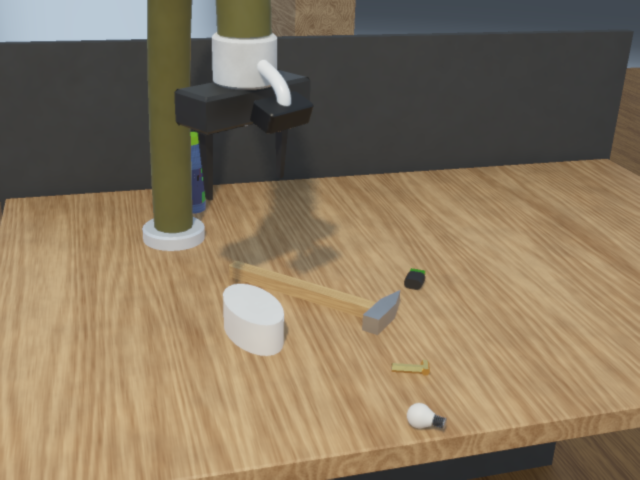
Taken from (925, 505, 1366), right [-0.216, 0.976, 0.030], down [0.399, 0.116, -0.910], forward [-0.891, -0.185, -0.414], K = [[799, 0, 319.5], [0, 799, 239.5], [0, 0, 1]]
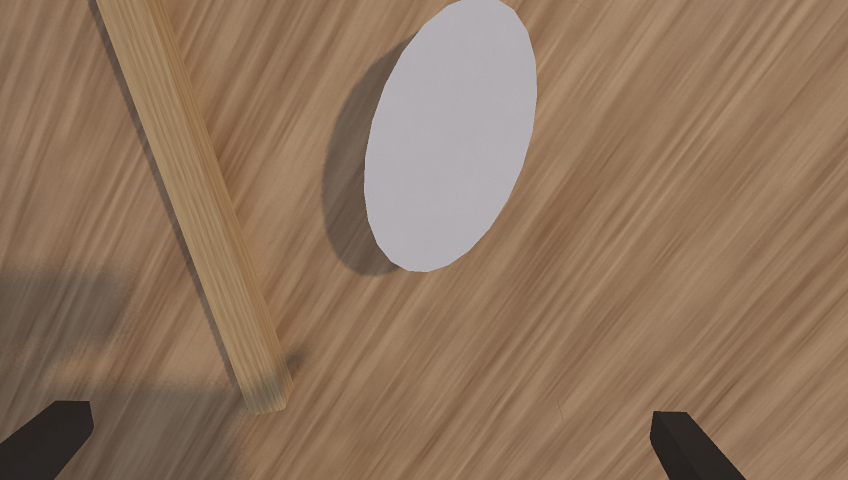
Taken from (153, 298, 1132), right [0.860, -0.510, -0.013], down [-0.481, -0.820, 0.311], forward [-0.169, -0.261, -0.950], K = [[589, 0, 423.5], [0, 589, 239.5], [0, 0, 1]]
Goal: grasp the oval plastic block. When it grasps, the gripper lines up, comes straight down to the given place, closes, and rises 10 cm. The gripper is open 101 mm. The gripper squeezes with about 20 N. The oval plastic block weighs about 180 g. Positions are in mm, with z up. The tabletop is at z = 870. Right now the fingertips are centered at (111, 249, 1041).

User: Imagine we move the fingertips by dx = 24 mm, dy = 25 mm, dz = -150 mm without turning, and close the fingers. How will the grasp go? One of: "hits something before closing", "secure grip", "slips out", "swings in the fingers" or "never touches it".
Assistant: secure grip
